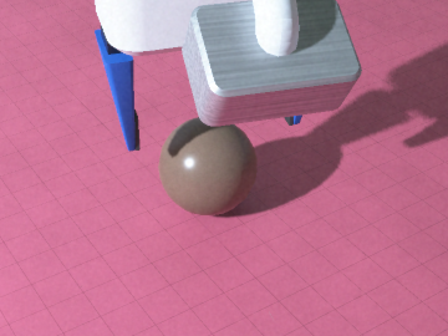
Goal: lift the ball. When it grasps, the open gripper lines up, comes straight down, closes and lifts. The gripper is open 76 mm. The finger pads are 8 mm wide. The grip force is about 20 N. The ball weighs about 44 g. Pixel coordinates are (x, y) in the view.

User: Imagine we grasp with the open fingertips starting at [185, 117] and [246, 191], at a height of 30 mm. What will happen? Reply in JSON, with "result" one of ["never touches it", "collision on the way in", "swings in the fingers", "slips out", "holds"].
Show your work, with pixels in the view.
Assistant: Way in: clear.
The fingers overlap it by 22 mm from their tips.
Width at the pads: 50 mm
Once gripped, the pads press on it about 15° from head-on.
Weight: about 44 g
Center of mass: [207, 165], 6 mm horizontally from the middle of where it's gripped
The pads can hold that.
Answer: {"result": "holds"}
